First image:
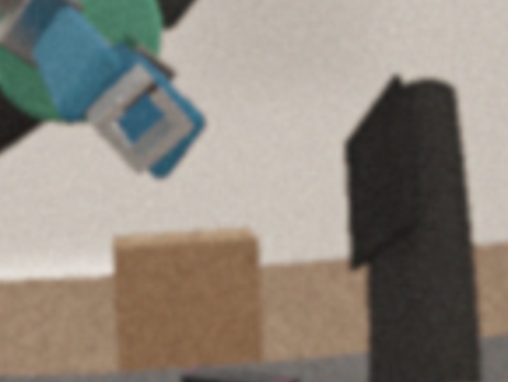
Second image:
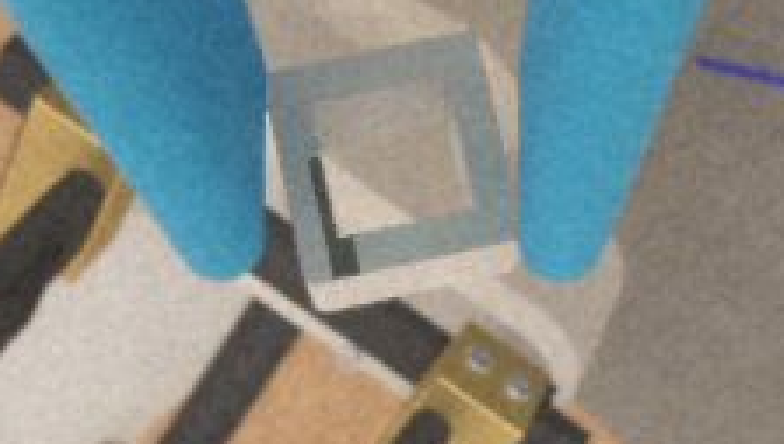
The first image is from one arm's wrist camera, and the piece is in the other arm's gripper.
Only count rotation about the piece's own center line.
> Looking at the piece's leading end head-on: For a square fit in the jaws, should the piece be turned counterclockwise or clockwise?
Counterclockwise
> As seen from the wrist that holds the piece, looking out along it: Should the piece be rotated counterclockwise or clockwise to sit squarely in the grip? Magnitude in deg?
Clockwise, 13°
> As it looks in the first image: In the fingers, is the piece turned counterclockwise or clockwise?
Clockwise
